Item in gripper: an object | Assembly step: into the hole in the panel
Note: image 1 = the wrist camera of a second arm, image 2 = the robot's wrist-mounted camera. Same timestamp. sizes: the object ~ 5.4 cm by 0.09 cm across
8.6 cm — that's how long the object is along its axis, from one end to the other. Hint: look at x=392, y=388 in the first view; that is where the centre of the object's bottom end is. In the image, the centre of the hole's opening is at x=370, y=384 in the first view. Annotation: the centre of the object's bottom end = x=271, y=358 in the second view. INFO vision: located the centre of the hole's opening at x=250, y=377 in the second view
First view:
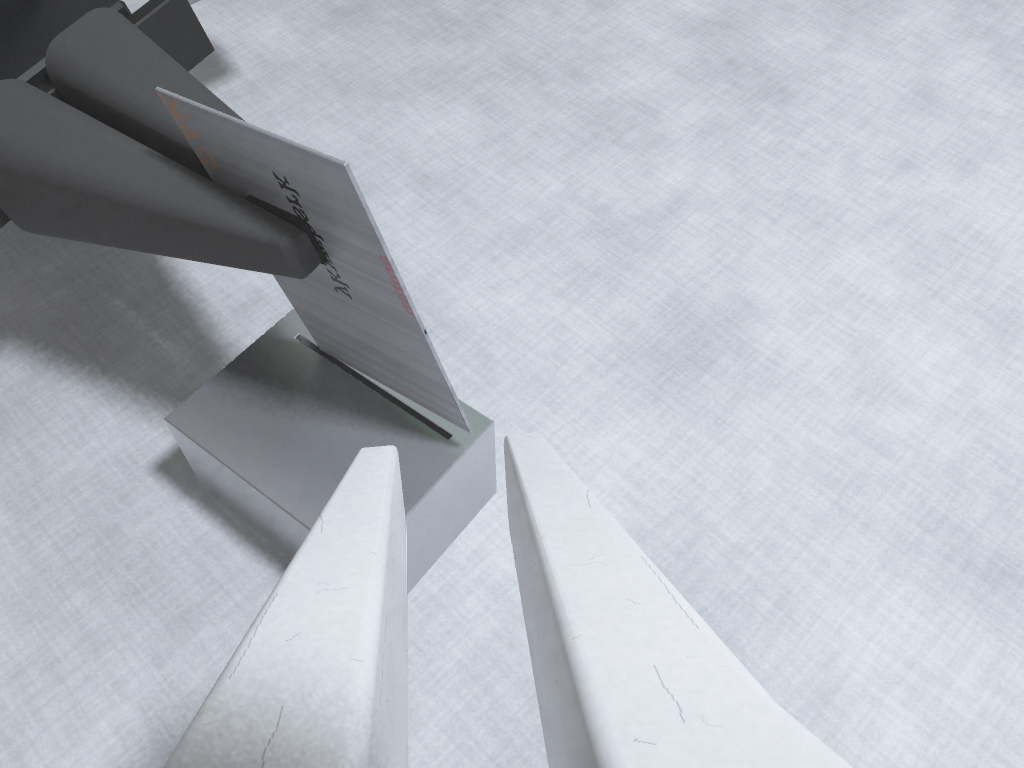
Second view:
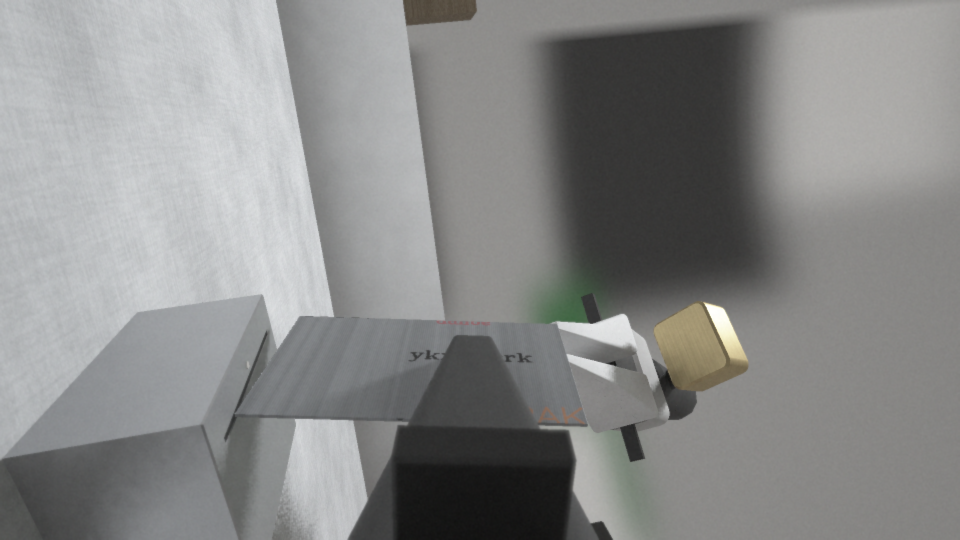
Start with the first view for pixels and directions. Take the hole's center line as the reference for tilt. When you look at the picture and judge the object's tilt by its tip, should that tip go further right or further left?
The tip should go further left.
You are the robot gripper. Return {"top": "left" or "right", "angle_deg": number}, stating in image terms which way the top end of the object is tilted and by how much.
{"top": "left", "angle_deg": 12}
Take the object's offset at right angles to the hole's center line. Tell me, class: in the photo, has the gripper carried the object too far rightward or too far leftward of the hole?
It has carried it too far rightward.
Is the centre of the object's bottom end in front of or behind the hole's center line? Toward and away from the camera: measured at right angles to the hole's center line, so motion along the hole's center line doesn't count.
In front
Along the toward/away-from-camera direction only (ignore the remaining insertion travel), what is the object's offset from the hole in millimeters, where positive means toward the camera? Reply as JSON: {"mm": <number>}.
{"mm": 6.1}
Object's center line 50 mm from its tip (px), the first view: x=318, y=256
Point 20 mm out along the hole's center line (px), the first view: x=360, y=337
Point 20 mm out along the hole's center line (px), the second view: x=324, y=365
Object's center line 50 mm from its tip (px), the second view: x=446, y=363
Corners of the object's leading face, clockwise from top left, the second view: x=298, y=317, x=298, y=320, x=236, y=413, x=236, y=410
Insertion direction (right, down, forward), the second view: [-0.98, 0.14, -0.13]
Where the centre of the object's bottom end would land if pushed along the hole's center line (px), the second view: x=255, y=361
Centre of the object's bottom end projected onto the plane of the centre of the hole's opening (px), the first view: x=394, y=398
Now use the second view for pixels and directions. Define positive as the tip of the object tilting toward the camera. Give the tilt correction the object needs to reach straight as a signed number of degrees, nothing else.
5
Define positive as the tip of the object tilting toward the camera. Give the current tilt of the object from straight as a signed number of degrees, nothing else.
-5
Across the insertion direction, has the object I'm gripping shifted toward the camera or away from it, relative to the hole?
It has shifted away from the camera.
